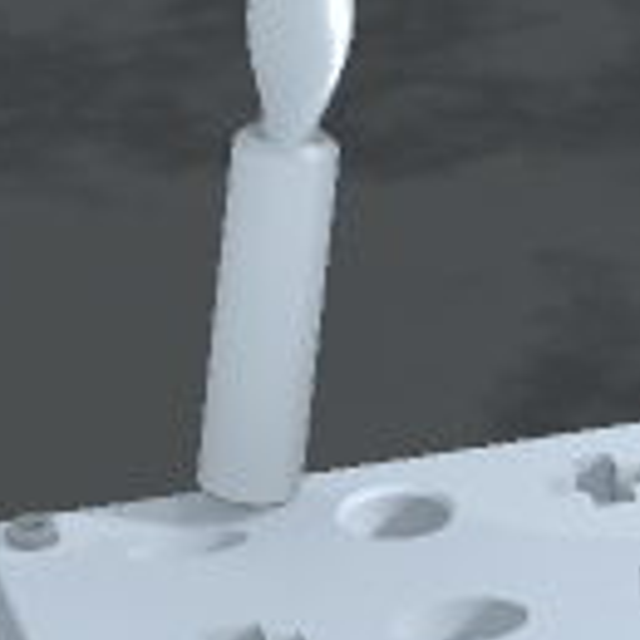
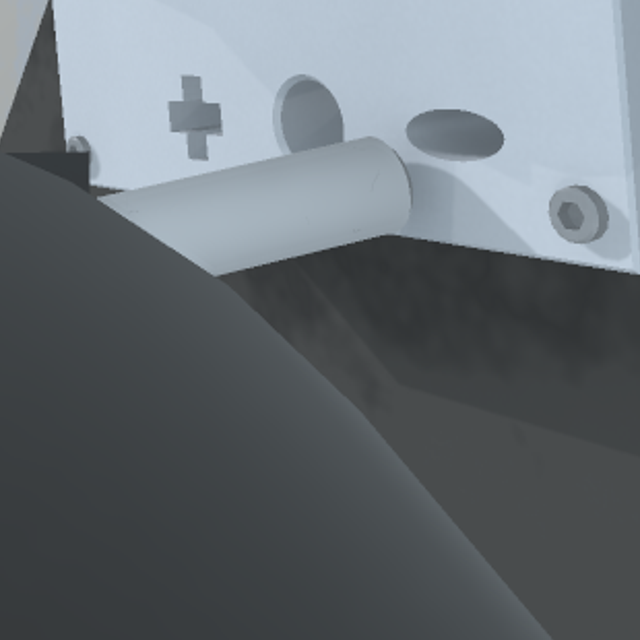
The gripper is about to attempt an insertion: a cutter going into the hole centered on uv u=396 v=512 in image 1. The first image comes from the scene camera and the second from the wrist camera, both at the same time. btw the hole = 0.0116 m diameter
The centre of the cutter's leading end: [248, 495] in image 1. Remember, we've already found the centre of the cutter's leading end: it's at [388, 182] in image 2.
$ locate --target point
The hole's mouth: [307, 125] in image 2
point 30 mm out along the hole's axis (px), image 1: [383, 262]
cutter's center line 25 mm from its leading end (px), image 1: [271, 278]
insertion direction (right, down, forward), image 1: [0.05, 0.88, 0.47]
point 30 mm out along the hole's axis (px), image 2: [108, 157]
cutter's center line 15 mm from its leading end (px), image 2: [273, 209]
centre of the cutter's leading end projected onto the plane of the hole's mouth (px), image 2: [400, 180]
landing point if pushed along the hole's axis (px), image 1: [249, 510]
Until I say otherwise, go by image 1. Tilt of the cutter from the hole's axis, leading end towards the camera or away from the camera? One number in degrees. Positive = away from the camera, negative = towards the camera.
-7
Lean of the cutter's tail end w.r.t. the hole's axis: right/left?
right
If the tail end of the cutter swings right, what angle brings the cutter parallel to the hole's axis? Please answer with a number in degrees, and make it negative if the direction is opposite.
-9
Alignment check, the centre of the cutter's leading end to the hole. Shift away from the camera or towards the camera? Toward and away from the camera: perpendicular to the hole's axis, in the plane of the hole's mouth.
towards
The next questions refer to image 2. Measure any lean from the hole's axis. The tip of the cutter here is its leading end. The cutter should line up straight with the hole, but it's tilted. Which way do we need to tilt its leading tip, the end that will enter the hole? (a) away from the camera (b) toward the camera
a
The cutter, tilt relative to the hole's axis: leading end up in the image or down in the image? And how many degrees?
3° up
